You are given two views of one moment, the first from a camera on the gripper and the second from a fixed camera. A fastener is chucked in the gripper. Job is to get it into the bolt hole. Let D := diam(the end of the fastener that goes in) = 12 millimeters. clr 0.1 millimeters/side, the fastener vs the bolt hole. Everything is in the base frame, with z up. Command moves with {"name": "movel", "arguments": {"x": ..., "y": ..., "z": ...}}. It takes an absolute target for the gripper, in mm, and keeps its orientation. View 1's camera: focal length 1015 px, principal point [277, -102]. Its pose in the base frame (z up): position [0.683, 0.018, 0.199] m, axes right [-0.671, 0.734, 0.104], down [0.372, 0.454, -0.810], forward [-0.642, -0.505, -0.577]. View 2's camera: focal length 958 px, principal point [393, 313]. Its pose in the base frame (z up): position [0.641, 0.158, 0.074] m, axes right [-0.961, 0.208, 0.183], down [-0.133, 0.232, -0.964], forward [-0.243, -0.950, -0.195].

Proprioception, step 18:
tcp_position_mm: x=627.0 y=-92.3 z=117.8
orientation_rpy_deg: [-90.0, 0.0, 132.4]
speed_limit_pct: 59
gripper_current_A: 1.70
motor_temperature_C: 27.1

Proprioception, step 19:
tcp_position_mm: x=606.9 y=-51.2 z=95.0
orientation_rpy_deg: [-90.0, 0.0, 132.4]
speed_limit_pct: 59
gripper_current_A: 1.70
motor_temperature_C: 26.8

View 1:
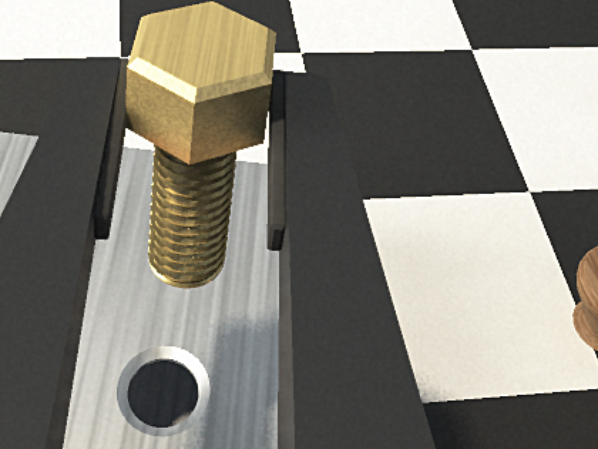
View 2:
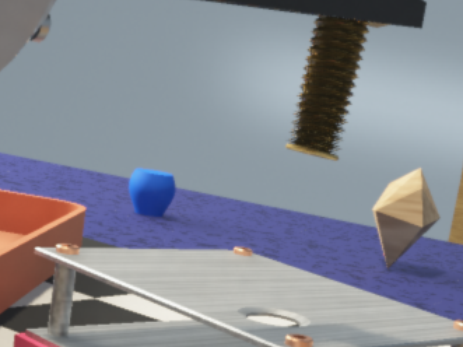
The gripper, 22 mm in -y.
{"name": "movel", "arguments": {"x": 606.9, "y": -73.2, "z": 95.0}}

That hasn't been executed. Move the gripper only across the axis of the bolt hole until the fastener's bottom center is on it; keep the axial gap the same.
{"name": "movel", "arguments": {"x": 609.0, "y": -52.0, "z": 95.0}}
